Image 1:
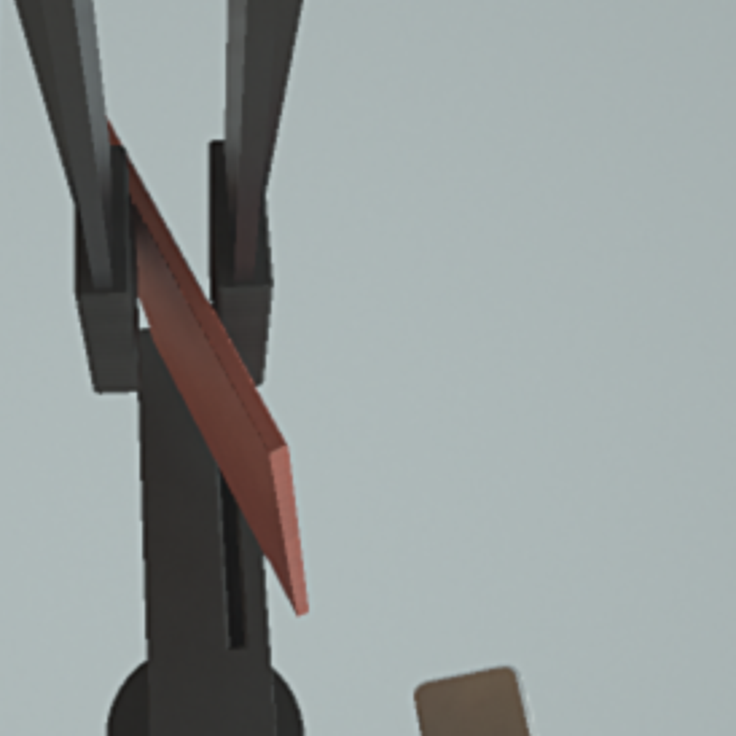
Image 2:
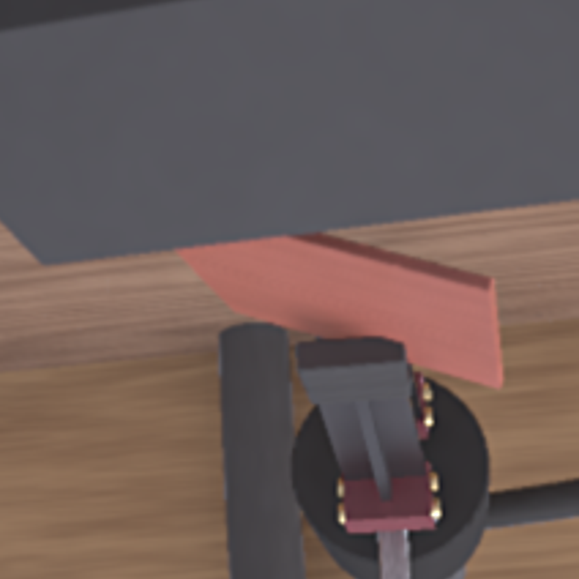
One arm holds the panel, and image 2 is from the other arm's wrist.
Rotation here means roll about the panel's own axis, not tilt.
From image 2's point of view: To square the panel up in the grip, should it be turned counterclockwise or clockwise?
Counterclockwise

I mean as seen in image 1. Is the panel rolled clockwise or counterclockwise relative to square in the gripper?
Counterclockwise

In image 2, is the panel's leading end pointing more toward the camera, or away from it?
Toward

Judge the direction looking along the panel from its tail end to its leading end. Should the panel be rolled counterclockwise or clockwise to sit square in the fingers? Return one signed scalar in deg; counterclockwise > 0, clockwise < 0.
-22.4

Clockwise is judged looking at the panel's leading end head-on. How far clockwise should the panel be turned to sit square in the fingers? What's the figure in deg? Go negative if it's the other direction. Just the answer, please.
-22.4
